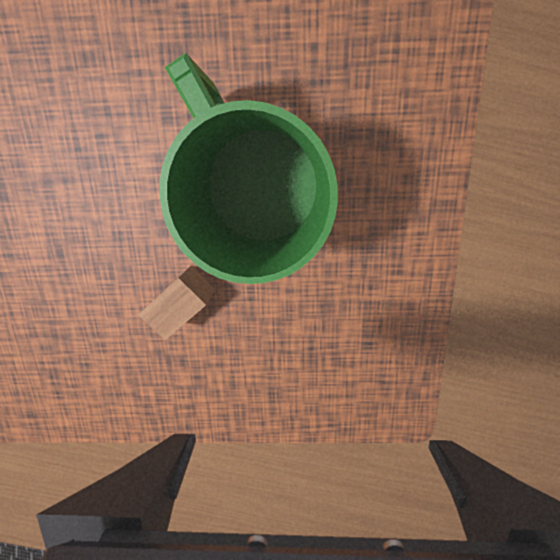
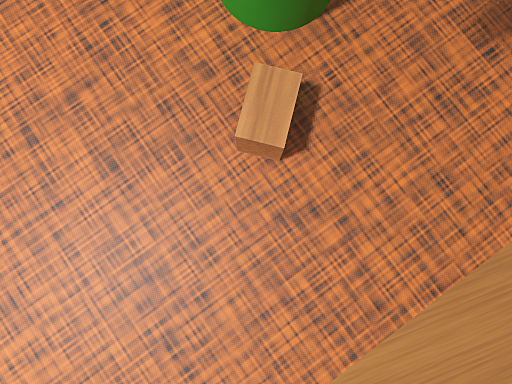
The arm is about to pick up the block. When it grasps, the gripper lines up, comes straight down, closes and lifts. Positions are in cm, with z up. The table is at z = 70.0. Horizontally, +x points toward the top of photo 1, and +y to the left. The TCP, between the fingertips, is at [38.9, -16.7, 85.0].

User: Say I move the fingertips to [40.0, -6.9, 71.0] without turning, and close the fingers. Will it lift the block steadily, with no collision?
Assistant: Yes.

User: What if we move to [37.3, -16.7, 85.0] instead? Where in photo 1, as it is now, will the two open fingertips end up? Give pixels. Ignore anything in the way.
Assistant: [198, 468] and [423, 474]

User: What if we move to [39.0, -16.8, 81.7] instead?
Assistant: [213, 386] and [404, 390]

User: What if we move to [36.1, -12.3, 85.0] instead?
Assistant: [100, 488] and [315, 494]

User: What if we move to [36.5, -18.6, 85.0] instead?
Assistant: [244, 484] and [466, 490]

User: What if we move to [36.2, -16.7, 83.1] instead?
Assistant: [210, 453] and [406, 458]

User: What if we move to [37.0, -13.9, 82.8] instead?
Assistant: [153, 433] and [346, 437]

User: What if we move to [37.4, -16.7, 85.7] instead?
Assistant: [194, 479] and [430, 485]

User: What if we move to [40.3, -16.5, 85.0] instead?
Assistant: [187, 407] and [427, 412]
